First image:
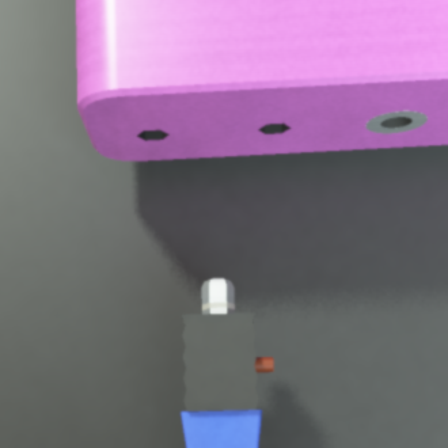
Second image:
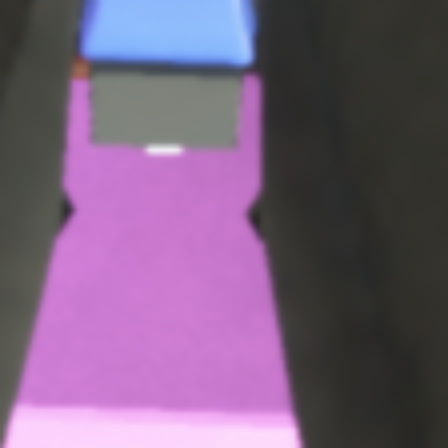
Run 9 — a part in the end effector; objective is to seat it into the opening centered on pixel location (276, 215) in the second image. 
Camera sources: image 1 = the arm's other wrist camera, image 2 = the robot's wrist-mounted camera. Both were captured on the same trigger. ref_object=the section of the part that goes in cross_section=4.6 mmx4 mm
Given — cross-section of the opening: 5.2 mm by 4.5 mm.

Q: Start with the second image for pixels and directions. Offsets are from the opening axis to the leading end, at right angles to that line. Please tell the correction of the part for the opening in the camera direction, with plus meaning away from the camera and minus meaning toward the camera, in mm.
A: +1.6 mm
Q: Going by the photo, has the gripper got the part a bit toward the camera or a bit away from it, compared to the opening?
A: A bit toward the camera, 1.6 mm.
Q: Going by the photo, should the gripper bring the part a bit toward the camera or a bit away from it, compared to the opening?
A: A bit away from the camera, 1.6 mm.
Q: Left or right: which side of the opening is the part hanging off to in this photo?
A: left
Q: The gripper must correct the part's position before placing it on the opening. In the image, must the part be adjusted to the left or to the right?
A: To the right
